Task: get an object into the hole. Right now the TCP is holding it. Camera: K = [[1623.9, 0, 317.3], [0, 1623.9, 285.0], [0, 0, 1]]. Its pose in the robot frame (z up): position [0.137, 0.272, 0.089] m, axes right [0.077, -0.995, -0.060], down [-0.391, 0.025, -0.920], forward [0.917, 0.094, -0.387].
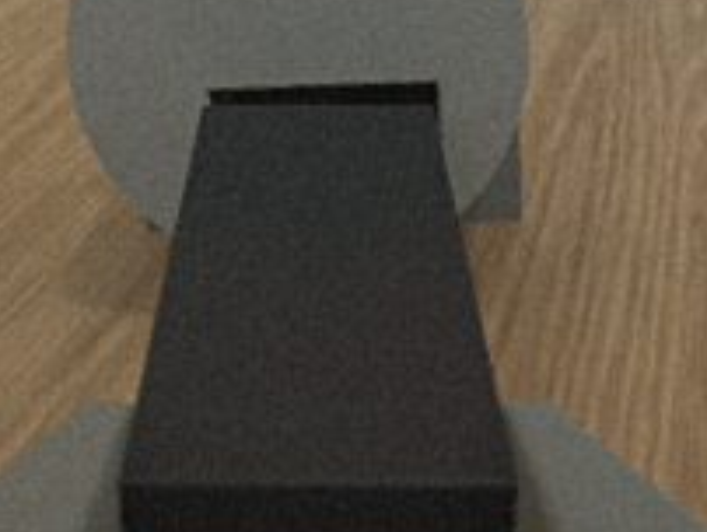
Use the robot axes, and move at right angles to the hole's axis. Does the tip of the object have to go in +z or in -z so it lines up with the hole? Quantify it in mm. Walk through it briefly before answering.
Move right ≈ 0.3 mm, along [0.00, -0.96, -0.29]
Move away from the camera ≈ -0.1 mm, along [0.00, 0.29, -0.96]
z: 0.3 × -0.29 + -0.1 × -0.96 = 0.0 mm
So: 0.0 mm

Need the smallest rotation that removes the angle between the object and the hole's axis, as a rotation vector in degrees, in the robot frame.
[0, 0, -4]

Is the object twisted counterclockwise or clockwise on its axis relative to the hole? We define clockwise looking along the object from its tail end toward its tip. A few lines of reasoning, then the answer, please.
Across its tip, its midline runs from x=203, y=129 to x=432, y=129
Matched to the hole, that would run from x=203, y=136 to x=432, y=122
So it's rolled about 3° clockwise
So: clockwise

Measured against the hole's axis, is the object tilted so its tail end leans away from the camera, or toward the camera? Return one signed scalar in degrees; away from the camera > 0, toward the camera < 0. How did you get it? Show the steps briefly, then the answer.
If it were straight, the object would be seen about 18° from end-on
It's seen about 18° from end-on
Its tail end leans 18 - 18 = 0°
So: 0

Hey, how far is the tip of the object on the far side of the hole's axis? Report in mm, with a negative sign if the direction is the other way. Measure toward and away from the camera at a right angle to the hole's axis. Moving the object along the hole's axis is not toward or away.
0.1

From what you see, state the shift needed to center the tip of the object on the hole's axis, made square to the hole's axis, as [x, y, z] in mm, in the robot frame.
[0.0, -0.3, 0.0]

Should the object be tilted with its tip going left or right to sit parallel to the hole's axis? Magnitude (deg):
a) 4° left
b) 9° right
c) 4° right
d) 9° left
c

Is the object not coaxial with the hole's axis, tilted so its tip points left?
yes

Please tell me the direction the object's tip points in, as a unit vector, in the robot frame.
[1.00, 0.08, 0.00]

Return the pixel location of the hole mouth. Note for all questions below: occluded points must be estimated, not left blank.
x=323, y=114

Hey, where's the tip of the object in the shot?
x=317, y=129

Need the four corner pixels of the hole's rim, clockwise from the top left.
x=207, y=91, x=438, y=83, x=439, y=137, x=212, y=144

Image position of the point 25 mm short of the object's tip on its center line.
x=317, y=199

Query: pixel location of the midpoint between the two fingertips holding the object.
x=317, y=452

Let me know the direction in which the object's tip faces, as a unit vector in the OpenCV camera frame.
[0.00, -0.39, 0.92]

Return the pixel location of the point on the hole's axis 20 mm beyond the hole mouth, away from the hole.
x=311, y=165

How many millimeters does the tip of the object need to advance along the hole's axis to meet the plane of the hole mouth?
6.2 mm

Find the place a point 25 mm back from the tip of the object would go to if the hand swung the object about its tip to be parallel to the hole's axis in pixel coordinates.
x=300, y=199

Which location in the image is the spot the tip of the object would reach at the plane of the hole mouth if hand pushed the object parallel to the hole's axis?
x=321, y=114

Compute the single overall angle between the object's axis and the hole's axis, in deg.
4
